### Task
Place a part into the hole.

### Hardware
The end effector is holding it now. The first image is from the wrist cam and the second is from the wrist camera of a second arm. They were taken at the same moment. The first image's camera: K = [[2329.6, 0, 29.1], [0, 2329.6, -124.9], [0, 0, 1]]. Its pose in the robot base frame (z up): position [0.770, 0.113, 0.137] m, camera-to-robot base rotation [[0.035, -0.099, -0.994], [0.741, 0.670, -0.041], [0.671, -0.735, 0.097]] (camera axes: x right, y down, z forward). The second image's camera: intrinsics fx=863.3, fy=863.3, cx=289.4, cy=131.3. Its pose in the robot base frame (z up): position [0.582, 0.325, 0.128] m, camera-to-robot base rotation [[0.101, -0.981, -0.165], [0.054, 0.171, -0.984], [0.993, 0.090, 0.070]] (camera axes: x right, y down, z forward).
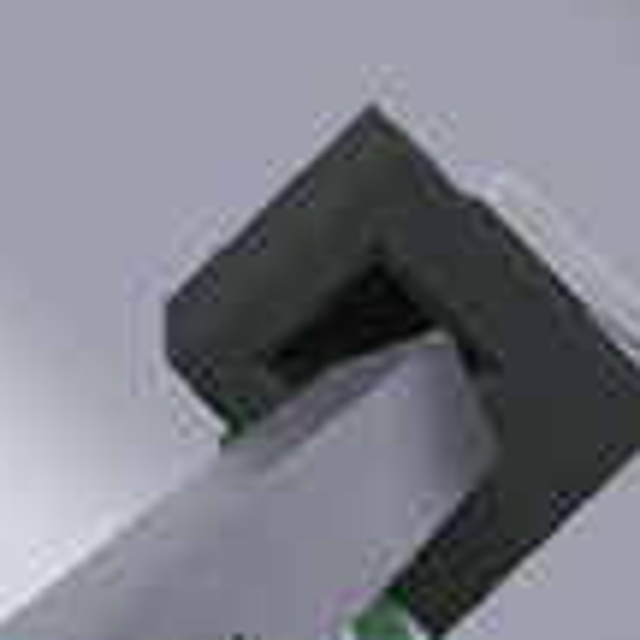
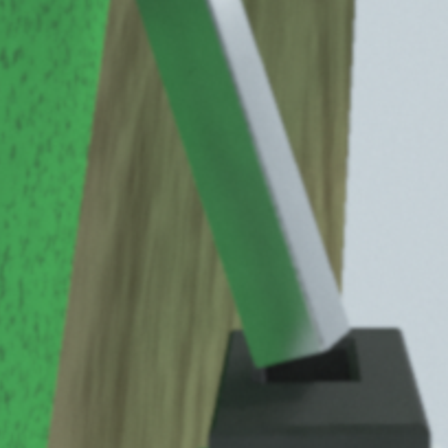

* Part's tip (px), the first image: [411, 414]
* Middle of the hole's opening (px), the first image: [375, 370]
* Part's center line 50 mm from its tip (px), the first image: [260, 555]
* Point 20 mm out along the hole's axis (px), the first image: [395, 410]
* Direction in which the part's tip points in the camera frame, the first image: [0.42, -0.04, 0.91]
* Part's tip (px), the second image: [304, 347]
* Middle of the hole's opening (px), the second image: [305, 358]
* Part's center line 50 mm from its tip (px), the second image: [221, 97]
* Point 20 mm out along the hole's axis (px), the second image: [303, 260]
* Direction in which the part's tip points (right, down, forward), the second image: [0.32, 0.95, -0.07]
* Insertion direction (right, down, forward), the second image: [0.02, 0.98, 0.17]
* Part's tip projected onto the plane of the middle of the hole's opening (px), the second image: [304, 370]
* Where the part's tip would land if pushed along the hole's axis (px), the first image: [406, 405]
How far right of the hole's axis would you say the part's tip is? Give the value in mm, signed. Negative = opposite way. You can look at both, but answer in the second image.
0
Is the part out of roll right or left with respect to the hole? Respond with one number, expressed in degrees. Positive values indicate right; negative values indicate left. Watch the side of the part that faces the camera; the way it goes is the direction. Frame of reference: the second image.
-20
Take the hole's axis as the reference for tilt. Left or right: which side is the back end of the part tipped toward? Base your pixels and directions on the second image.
Left
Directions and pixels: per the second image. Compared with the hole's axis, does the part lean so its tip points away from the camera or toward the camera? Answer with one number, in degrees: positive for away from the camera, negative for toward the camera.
-14
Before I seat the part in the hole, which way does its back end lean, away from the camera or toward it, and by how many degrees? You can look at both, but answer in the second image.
Away from the camera, by 14 degrees.
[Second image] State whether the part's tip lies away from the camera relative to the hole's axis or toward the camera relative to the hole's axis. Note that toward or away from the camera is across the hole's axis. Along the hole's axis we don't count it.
Toward
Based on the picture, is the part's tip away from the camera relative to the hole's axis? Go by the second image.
No
